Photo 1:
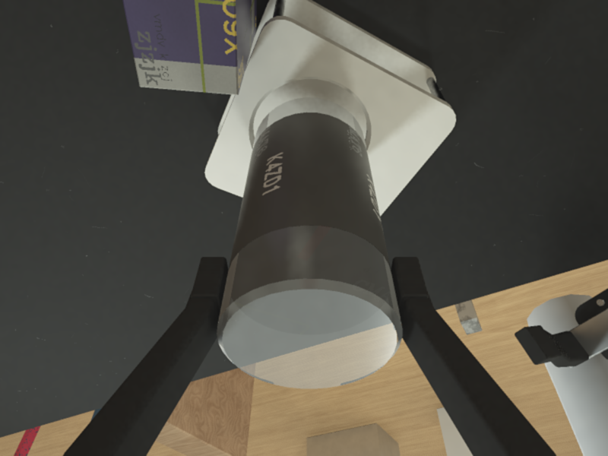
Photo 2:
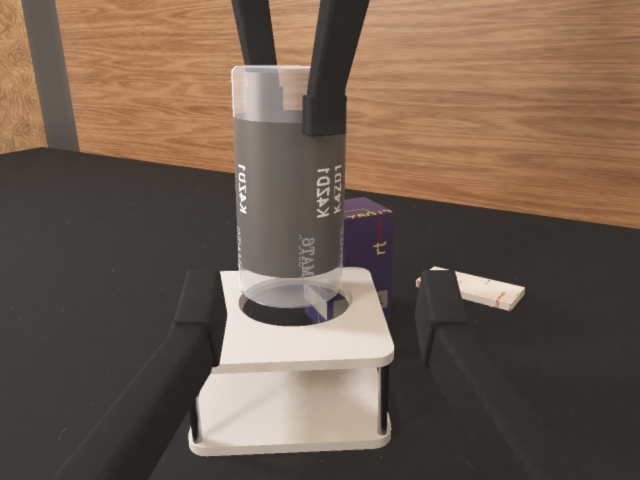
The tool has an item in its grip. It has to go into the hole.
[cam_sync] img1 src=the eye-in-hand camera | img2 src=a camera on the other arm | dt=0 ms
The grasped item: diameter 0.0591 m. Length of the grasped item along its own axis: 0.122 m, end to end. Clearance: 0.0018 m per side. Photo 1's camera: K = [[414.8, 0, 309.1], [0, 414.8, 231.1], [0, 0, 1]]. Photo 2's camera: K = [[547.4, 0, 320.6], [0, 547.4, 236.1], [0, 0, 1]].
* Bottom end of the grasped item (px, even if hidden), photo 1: (309, 148)
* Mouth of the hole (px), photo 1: (310, 136)
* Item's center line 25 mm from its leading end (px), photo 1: (309, 174)
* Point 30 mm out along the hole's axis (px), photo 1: (310, 168)
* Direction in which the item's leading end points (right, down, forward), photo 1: [0.00, -0.66, 0.75]
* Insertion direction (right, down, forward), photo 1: [0.00, -0.69, 0.73]
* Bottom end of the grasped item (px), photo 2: (291, 287)
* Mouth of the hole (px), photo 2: (295, 298)
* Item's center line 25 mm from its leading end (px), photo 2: (290, 246)
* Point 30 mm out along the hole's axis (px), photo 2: (294, 250)
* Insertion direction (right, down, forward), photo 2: [0.02, 0.94, 0.34]
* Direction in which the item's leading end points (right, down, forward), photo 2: [-0.01, 0.95, 0.32]
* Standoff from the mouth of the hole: 7.9 mm
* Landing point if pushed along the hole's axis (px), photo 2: (291, 299)
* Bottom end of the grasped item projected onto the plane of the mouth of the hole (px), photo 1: (309, 140)
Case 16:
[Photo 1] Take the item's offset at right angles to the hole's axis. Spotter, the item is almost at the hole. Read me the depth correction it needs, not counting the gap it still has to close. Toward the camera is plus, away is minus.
+2.7 mm
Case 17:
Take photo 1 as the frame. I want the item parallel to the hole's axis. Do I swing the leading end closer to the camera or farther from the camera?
Closer
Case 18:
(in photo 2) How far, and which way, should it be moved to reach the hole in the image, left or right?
2.5 mm right
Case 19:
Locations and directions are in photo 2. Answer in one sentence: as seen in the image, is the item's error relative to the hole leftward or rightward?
Its error is leftward.
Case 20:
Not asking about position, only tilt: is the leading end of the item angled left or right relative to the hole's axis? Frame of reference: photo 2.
Left
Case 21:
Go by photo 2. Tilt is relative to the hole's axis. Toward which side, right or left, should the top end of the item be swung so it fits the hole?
left
